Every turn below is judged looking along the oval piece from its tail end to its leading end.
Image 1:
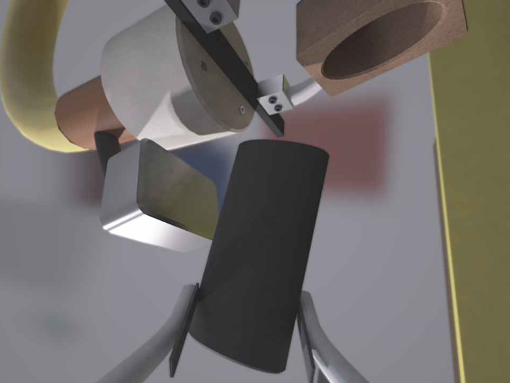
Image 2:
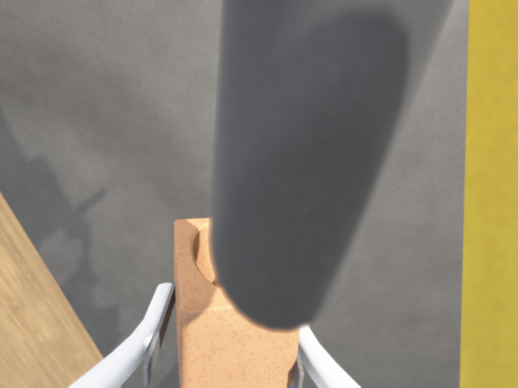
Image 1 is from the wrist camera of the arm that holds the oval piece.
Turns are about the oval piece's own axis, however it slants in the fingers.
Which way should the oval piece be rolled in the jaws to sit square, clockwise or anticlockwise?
Clockwise

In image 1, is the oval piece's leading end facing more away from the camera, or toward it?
Away

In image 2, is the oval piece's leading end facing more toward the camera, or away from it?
Away
